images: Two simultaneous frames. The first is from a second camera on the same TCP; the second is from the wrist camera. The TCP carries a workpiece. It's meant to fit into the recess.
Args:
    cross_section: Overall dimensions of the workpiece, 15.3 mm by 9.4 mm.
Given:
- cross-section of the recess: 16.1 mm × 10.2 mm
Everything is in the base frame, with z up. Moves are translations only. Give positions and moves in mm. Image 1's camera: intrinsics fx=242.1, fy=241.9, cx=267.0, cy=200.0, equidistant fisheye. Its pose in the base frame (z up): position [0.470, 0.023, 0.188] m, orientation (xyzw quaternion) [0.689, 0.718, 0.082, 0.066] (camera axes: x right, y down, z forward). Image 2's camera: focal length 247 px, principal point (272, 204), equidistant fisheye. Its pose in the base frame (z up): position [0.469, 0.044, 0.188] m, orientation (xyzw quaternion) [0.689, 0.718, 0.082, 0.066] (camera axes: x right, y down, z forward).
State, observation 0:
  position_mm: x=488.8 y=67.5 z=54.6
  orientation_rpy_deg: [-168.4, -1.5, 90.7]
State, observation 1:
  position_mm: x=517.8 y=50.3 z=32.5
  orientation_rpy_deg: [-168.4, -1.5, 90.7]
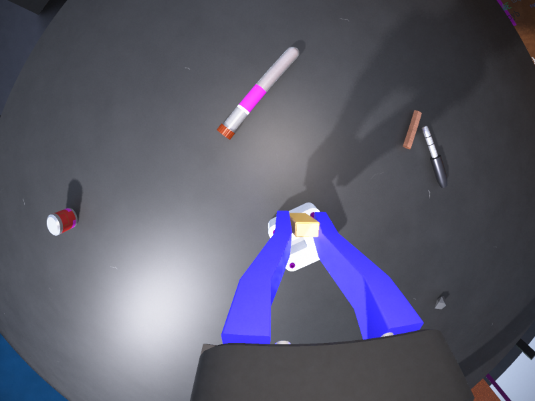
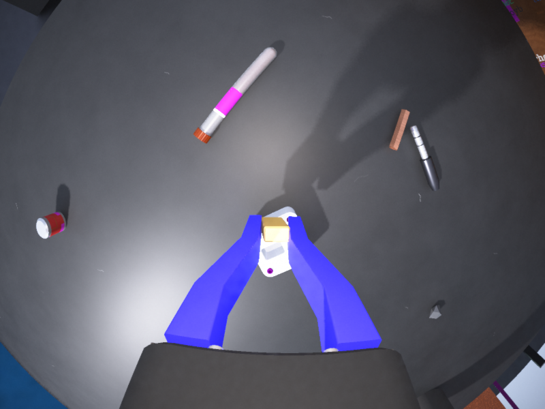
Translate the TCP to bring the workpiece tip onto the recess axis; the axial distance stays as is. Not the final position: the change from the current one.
x=22.3 y=2.3 z=0.0
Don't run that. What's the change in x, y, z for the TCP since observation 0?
x=29.0 y=-17.2 z=-22.1
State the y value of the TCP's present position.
50.3
